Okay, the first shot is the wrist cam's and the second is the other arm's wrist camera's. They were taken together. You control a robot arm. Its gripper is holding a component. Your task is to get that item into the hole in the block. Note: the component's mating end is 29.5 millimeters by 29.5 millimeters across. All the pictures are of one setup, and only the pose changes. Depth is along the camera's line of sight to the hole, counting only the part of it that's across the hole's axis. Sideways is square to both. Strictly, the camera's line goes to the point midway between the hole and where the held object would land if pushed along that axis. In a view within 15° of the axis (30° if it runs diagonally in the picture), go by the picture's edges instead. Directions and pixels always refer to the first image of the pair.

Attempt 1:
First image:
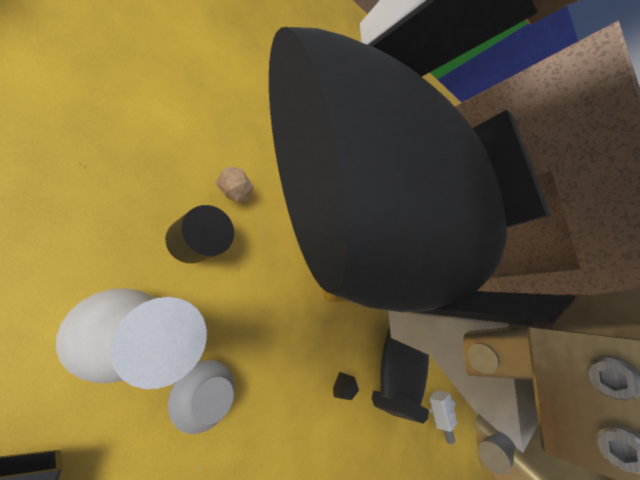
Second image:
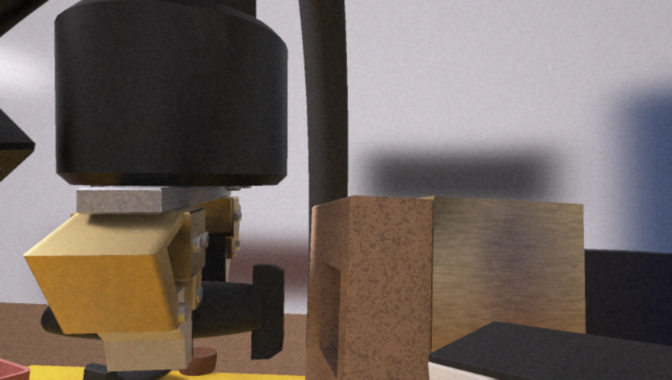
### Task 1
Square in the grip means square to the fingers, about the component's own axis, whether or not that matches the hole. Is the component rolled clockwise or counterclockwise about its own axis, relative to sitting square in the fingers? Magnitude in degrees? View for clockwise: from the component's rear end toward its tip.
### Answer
Counterclockwise, 10.7 deg
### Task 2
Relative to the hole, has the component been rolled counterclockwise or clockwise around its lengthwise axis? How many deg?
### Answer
Counterclockwise, 4.4 deg
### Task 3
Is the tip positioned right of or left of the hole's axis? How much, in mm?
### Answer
Left, 5.8 mm
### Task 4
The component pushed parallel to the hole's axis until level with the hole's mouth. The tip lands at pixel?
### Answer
(493, 186)

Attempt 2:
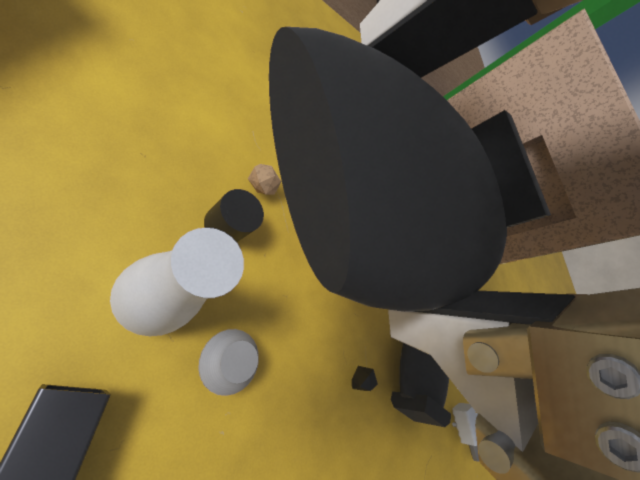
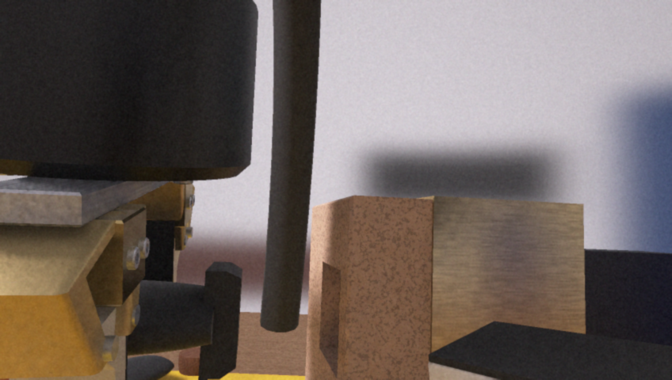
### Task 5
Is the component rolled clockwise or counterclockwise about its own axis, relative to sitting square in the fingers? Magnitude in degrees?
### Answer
Counterclockwise, 11.5 deg
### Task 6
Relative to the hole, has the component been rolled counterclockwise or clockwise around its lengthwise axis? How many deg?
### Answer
0.0 deg
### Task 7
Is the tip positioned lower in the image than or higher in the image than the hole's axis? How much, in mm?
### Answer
0.0 mm
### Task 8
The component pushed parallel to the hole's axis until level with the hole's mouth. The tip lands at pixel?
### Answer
(509, 193)

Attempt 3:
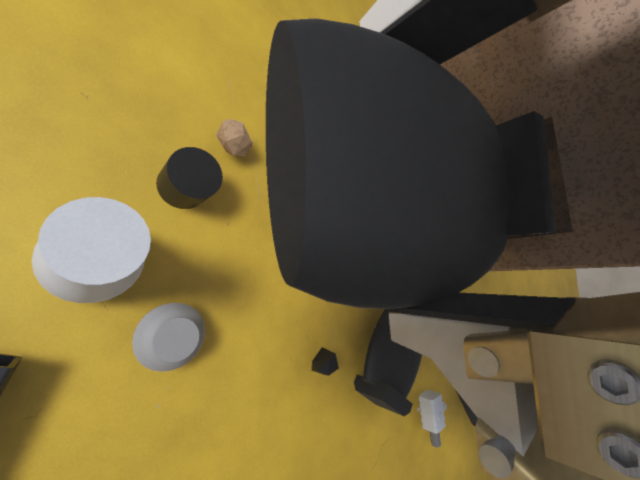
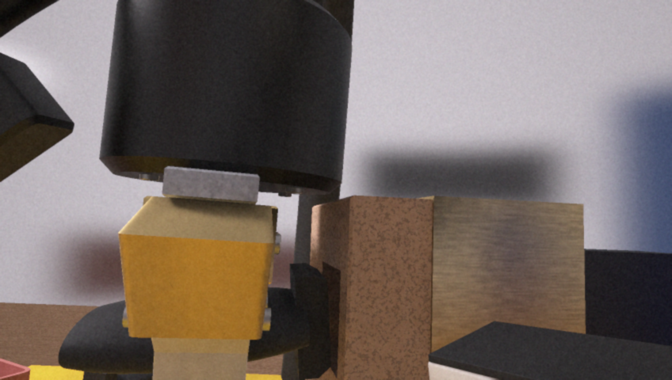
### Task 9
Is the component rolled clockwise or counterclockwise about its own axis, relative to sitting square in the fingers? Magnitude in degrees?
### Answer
Clockwise, 0.4 deg
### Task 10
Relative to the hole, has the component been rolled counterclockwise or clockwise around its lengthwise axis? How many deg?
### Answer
Clockwise, 2.5 deg
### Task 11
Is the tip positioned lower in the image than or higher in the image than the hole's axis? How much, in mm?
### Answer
0.0 mm
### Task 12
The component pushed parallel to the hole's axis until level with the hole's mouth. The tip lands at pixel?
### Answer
(498, 188)

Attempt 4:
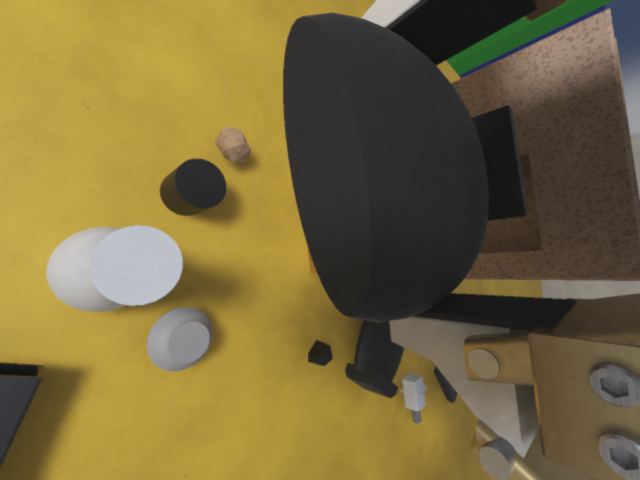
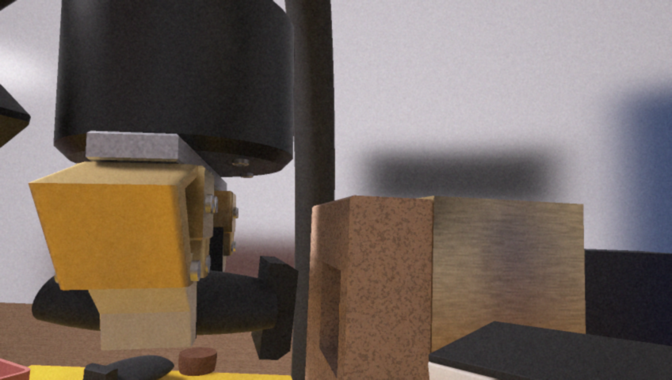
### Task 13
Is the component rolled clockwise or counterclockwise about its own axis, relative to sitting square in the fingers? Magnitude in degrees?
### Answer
Counterclockwise, 0.3 deg
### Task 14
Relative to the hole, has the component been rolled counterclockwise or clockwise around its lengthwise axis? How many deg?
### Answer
0.0 deg
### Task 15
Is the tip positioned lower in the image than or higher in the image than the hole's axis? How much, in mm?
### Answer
Higher, 11.1 mm
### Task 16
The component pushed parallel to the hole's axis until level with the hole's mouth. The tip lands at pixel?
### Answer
(481, 177)

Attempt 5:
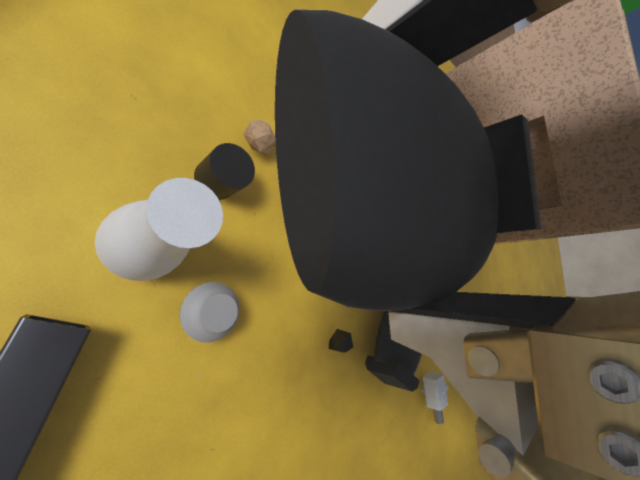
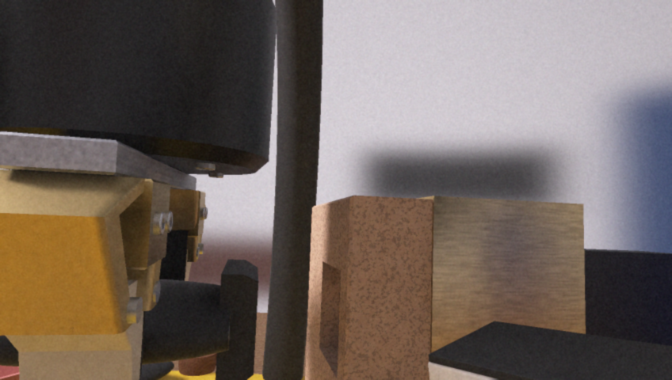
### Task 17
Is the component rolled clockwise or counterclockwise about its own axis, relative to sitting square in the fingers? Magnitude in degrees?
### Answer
0.0 deg
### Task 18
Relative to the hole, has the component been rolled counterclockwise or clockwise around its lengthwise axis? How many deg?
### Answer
Clockwise, 2.8 deg
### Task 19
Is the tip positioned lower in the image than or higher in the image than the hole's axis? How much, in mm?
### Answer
Lower, 5.6 mm
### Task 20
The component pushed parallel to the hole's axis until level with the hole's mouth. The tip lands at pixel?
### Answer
(507, 192)
